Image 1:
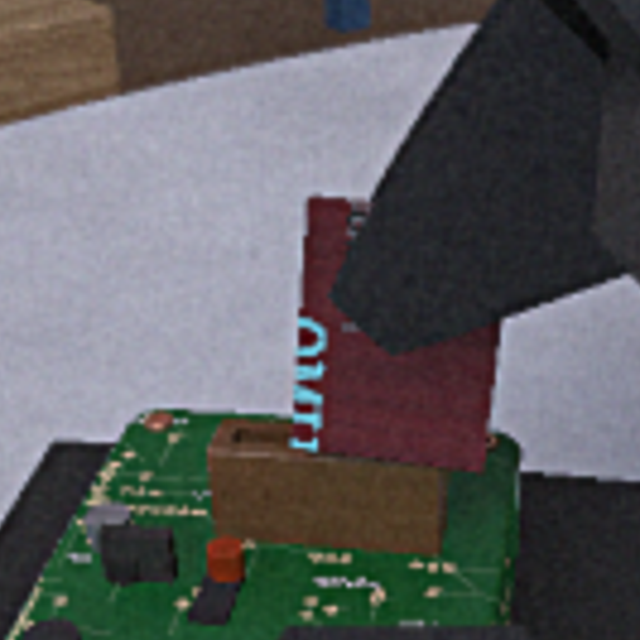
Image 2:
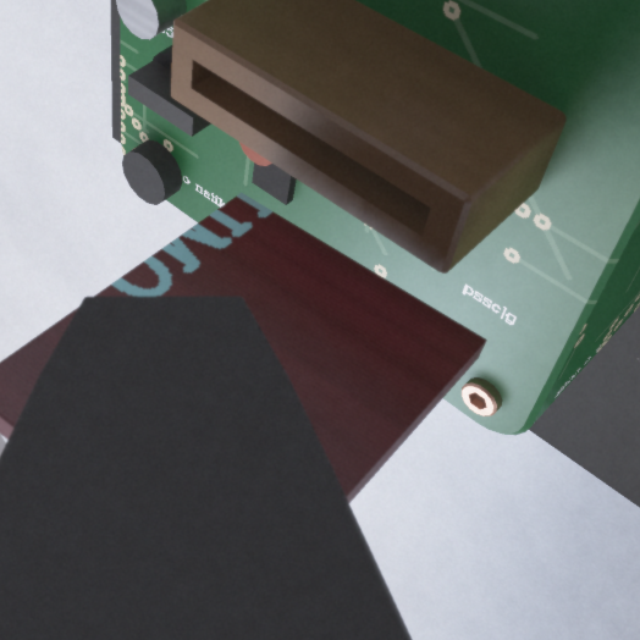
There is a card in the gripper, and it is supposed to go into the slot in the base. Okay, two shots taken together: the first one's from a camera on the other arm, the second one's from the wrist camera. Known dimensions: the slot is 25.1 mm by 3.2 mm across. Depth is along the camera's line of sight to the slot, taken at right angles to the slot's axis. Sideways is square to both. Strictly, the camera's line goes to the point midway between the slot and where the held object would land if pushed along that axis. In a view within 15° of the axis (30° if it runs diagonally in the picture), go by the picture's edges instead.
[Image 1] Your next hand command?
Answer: Swing the card's back end 6° left and 7° towards the camera, pivoting on its leading end. Shift the card 7.5 mm left and 8.3 mm away from the camera. Then guide it straight in.
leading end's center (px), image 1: [387, 457]
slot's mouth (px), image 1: [327, 440]
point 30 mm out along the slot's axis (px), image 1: [319, 227]
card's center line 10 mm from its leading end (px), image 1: [394, 382]
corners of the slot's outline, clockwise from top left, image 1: [236, 428], [425, 441], [422, 454], [231, 441]
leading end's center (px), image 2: [355, 270]
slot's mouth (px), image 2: [301, 143]
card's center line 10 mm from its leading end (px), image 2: [287, 330]
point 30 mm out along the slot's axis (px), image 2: [24, 345]
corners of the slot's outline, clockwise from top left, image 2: [192, 59], [430, 207], [422, 236], [190, 88]
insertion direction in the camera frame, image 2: [0.70, -0.52, 0.48]
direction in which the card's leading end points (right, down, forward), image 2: [0.64, -0.46, 0.62]
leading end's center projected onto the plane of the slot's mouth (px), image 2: [373, 255]
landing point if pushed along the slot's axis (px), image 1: [387, 473]
